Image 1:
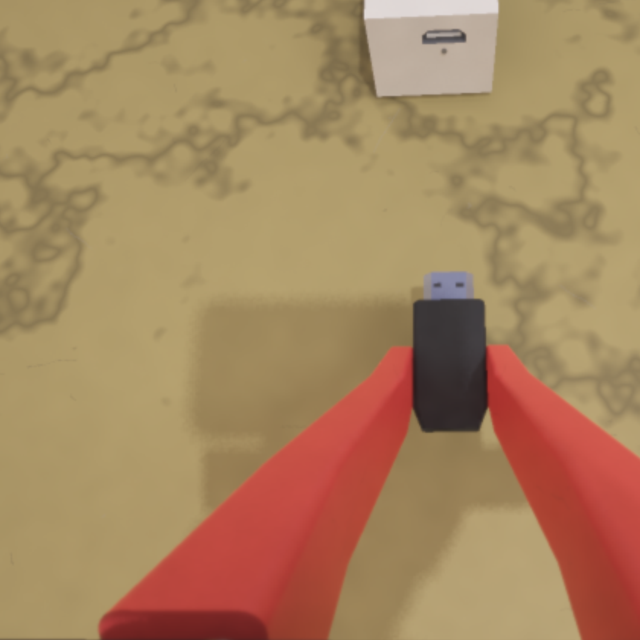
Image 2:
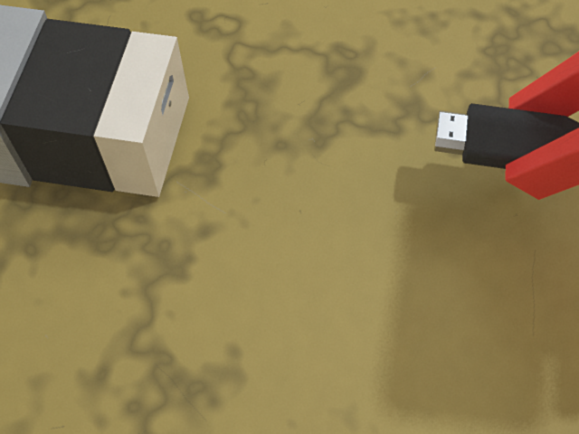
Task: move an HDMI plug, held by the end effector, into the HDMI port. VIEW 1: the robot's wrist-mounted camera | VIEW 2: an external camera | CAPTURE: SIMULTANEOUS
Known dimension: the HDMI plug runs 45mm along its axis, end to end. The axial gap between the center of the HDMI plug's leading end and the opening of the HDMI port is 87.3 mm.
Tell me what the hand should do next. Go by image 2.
It's lined up and straight, so push it straight in.
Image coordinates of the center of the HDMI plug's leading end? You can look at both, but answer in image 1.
(448, 275)
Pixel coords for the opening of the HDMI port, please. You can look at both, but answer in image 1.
(443, 36)
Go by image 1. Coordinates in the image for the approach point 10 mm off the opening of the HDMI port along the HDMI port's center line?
(444, 60)
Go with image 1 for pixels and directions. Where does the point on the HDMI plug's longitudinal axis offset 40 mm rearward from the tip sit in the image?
(450, 411)
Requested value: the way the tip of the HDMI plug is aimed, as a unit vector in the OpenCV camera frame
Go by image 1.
[0.00, -0.96, 0.29]
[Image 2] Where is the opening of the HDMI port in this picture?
(167, 93)
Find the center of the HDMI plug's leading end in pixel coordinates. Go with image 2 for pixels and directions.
(436, 128)
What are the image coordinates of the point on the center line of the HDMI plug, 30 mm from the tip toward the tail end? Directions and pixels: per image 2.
(533, 141)
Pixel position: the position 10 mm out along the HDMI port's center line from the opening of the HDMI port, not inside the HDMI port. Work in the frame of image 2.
(197, 97)
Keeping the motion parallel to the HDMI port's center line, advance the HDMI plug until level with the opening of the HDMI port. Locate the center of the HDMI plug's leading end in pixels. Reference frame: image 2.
(167, 92)
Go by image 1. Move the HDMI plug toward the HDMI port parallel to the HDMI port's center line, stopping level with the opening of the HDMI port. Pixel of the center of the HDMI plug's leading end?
(444, 36)
